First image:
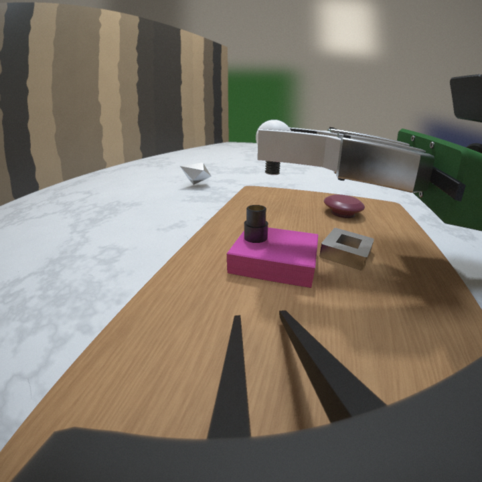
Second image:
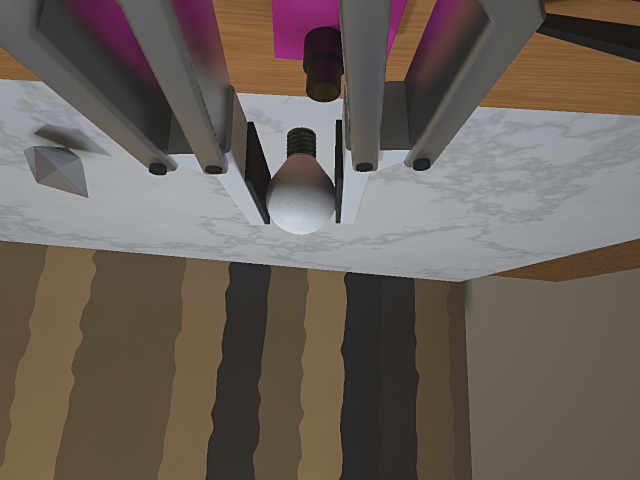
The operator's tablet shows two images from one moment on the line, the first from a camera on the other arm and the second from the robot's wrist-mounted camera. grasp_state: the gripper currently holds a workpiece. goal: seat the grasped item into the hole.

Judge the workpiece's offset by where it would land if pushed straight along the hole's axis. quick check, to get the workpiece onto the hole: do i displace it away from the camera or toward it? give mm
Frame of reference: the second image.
away from the camera, 10.2 mm

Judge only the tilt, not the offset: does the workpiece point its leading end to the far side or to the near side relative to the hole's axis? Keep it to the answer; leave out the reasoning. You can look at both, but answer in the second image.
Far side
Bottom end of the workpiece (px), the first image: (272, 173)
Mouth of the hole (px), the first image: (256, 207)
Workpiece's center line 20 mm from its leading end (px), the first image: (273, 147)
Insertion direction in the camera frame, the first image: [0.01, 0.90, 0.45]
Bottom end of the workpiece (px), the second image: (301, 134)
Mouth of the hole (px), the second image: (323, 92)
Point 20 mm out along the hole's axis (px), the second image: (321, 133)
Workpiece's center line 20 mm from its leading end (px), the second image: (301, 180)
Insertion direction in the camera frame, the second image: [0.05, -0.97, 0.25]
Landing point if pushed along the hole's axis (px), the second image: (305, 76)
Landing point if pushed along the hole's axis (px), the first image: (271, 205)
